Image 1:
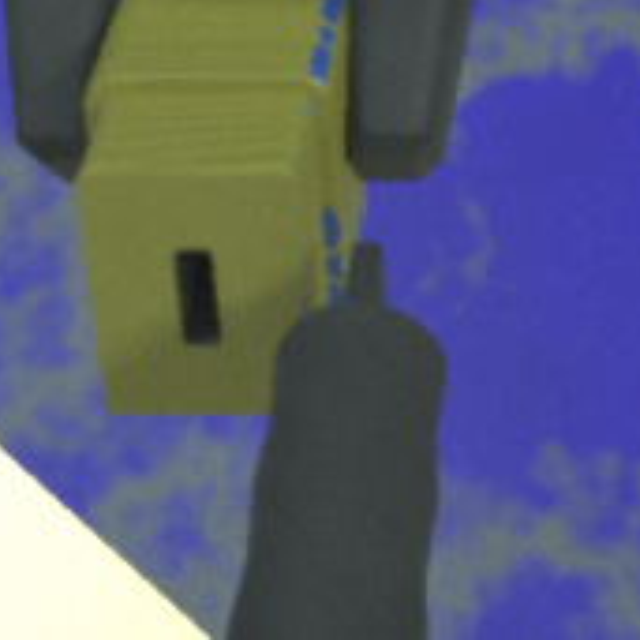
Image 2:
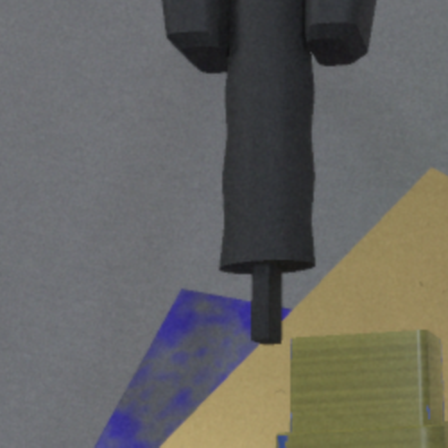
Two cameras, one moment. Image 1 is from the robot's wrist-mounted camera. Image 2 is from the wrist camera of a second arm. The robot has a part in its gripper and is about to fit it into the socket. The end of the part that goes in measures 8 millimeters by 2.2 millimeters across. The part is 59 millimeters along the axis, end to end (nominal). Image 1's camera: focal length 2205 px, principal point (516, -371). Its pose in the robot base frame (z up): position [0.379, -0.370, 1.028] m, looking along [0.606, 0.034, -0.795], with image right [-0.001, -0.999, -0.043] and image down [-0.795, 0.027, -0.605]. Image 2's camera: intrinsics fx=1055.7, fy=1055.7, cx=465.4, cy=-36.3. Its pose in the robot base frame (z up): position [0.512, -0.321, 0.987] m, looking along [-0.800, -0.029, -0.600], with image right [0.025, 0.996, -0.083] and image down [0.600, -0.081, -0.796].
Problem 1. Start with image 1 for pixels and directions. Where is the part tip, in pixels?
(370, 284)

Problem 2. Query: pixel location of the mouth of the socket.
(197, 298)

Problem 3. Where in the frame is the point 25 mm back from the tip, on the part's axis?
(337, 560)

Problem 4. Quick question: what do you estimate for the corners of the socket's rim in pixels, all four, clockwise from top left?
(171, 248), (212, 248), (222, 346), (183, 346)

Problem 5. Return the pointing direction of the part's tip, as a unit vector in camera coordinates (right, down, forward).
[0.02, -0.40, 0.92]

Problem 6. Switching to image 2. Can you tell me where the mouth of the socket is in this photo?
(371, 338)

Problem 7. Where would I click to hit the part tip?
(266, 342)

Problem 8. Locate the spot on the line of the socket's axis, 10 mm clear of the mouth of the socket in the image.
(369, 254)

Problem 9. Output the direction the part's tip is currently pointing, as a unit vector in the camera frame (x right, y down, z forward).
[0.06, 0.91, -0.40]

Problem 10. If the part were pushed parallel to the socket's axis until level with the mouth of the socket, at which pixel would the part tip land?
(266, 344)

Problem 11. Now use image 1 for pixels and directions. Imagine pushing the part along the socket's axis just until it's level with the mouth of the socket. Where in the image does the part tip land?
(371, 282)

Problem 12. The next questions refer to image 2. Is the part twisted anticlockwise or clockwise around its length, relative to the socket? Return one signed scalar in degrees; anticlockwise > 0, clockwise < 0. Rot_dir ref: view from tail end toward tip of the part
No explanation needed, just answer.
1

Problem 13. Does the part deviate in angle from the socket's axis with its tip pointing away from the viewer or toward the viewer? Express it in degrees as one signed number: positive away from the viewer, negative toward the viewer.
-1

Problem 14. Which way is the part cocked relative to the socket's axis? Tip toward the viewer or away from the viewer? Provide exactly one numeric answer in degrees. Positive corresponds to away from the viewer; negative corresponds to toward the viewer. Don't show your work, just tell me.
-1

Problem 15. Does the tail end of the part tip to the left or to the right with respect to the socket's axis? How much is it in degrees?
0°

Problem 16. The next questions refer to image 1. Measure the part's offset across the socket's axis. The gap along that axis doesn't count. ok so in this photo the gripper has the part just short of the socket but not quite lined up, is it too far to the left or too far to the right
too far to the right

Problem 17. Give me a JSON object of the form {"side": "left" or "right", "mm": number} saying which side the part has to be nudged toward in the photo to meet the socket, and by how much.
{"side": "left", "mm": 12}
